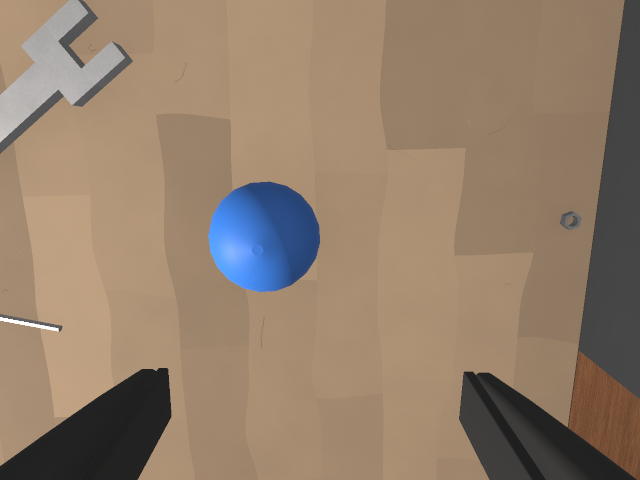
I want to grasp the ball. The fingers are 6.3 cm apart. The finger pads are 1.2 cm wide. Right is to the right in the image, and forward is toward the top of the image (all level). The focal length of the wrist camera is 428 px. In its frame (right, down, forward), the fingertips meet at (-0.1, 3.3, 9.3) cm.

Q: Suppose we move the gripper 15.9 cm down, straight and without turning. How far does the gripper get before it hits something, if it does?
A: About 11.9 cm

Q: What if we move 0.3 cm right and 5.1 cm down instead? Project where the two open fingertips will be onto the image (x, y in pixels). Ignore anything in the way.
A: (231, 304) and (420, 307)

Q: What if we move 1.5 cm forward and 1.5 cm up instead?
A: (134, 366) and (494, 370)

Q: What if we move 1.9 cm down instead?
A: (195, 350) and (437, 353)

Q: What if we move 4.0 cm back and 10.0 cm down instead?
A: (249, 346) and (385, 348)

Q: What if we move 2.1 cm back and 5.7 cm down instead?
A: (228, 354) and (405, 356)

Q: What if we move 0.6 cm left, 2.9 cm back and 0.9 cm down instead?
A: (169, 475) and (417, 477)

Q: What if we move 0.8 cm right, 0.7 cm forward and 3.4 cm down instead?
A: (237, 302) and (453, 305)
